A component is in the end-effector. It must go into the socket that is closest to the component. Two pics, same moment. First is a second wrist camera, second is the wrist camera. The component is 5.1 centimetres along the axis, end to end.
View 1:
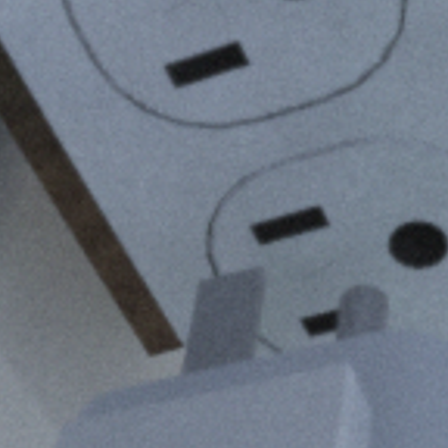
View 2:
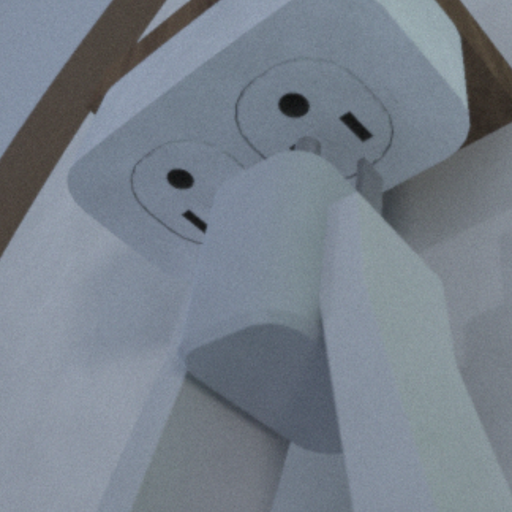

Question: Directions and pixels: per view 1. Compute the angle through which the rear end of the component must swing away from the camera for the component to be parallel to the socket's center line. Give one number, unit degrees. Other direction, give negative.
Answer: 0

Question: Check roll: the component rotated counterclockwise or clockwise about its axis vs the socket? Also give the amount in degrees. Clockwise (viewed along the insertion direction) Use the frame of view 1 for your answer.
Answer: 3 deg clockwise

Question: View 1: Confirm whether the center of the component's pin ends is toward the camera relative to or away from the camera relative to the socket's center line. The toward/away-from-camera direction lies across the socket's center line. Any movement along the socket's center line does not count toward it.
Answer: Away
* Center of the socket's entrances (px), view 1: (362, 260)
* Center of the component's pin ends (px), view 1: (306, 313)
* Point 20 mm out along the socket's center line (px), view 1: (351, 404)
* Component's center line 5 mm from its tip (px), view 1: (302, 349)
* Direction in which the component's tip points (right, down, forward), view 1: [0.02, -0.69, 0.73]
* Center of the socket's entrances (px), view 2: (313, 125)
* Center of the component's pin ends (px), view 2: (327, 164)
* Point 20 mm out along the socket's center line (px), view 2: (303, 197)
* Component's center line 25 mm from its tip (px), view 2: (316, 264)
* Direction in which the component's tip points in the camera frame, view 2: [0.02, -0.69, 0.73]
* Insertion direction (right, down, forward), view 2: [0.02, -0.69, 0.73]
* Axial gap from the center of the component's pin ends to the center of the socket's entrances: 0.6 cm
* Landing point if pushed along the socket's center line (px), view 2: (330, 143)
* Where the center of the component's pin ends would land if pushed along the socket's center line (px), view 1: (311, 271)

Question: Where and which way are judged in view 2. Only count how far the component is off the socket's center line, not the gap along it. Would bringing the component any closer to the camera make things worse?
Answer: No

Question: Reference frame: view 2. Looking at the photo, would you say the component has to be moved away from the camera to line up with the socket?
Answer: No
